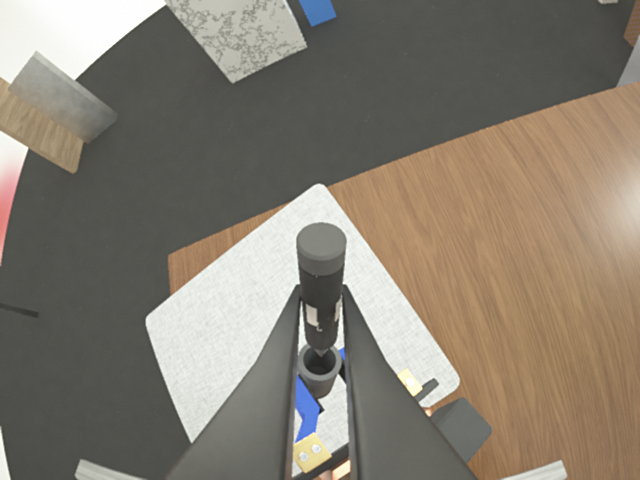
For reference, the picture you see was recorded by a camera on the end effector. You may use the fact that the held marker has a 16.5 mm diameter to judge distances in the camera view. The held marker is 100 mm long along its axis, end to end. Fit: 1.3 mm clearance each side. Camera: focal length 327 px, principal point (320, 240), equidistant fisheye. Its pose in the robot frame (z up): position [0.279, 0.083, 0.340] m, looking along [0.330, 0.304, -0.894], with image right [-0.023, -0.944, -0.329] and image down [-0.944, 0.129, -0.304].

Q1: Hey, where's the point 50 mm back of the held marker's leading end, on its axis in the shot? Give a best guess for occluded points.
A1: (321, 314)
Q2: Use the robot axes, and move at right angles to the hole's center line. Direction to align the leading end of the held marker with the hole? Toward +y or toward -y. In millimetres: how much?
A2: +y, 1 mm
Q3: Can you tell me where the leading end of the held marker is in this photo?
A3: (321, 355)
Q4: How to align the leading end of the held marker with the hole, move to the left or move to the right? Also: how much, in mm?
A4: 0 mm
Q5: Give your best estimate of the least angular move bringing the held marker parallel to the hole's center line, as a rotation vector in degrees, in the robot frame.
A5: [4, 1, -1]
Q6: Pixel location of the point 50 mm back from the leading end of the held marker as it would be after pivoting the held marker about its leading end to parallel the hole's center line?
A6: (329, 313)
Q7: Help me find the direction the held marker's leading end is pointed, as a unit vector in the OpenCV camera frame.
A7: [0.00, 0.66, 0.75]
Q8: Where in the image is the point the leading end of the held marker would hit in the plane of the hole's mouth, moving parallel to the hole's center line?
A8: (321, 355)
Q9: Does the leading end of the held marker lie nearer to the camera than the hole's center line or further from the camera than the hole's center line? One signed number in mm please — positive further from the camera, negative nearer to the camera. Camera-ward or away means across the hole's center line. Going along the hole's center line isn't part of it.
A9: 3
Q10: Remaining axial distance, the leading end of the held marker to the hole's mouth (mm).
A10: 0 mm
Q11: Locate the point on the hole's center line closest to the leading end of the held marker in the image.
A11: (319, 359)
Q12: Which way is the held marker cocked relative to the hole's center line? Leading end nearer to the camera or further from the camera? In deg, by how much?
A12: further, 1°
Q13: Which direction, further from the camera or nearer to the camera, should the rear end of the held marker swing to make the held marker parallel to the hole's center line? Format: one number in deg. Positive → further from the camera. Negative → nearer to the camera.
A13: 1
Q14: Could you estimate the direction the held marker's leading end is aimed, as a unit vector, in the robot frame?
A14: [-0.38, 0.31, -0.87]
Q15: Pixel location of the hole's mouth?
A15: (319, 359)
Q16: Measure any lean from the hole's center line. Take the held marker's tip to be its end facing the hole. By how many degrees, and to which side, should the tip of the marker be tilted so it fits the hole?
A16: 4° to the left
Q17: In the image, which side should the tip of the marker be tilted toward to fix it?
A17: Left
